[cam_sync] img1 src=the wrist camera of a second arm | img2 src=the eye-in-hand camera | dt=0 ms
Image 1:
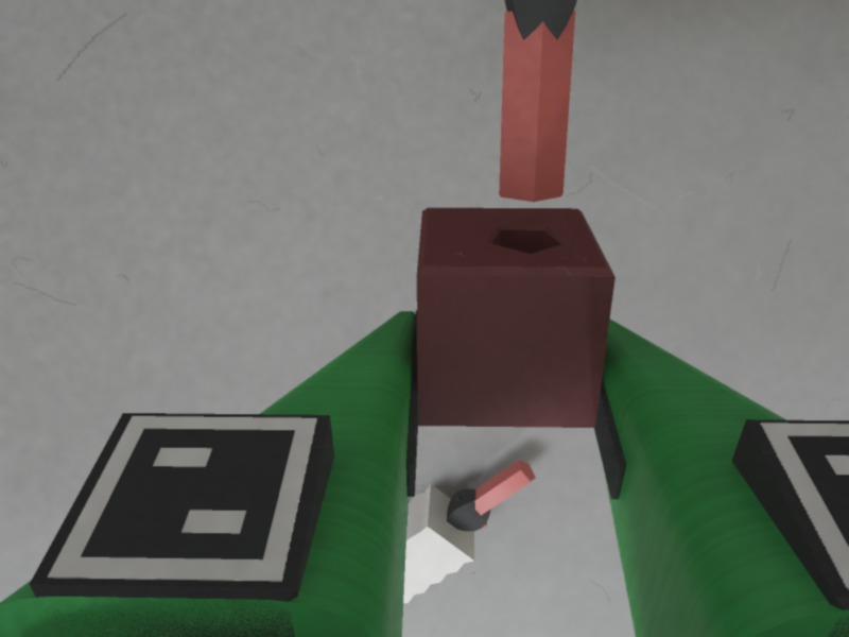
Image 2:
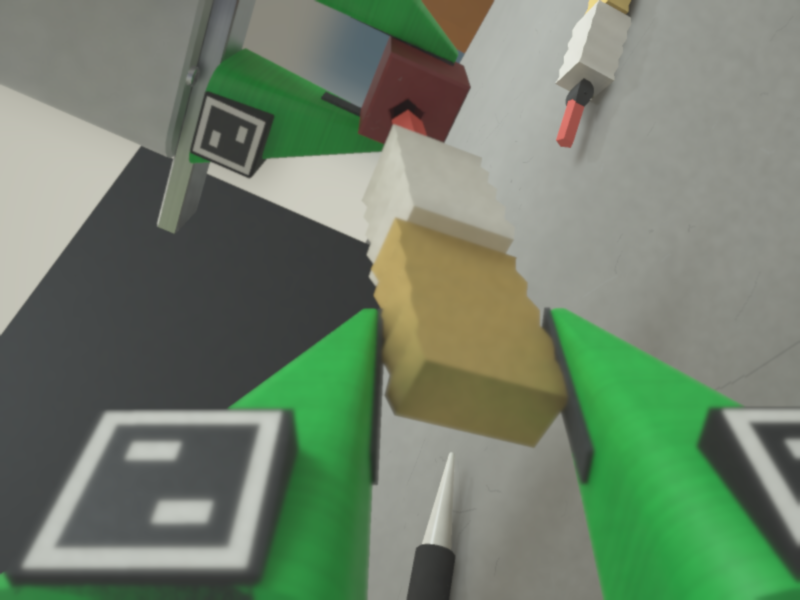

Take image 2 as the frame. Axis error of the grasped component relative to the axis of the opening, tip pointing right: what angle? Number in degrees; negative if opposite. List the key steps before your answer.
Tip at x=406, y=125
50 mm back along its center line: x=434, y=229
If it were straight, that would be at x=411, y=223
The difference has a component of 23.8 px right
At about 5.76 px/mm, that's 23.8 / 5.76 = 4.1 mm
Its back end leans asin(4.1 / 50) = 5° that way, so its tip points left
Answer: -5

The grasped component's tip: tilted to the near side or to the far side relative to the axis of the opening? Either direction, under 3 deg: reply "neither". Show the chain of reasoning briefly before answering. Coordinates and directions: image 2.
If it were straight, the grasped component would be seen about 19° from end-on
It's seen about 21° from end-on
Its back end leans 21 - 19 = 2° to the far side, so its tip points to the near side
Answer: neither
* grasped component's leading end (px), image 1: x=529, y=194
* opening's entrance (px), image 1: x=525, y=237
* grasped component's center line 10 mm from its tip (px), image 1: x=534, y=102
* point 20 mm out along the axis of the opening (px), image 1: x=538, y=55
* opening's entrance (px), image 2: x=406, y=117
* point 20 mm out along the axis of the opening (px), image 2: x=407, y=148
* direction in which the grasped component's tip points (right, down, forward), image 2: [-0.10, -0.58, 0.81]
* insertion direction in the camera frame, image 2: [-0.01, -0.56, 0.83]
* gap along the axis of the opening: 5.2 mm
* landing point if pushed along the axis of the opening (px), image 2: x=406, y=117
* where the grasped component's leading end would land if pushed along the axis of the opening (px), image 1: x=526, y=237

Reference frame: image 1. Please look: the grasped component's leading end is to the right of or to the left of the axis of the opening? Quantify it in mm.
right, 0.1 mm

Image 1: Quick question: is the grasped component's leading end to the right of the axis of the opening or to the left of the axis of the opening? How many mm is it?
right, 0.1 mm
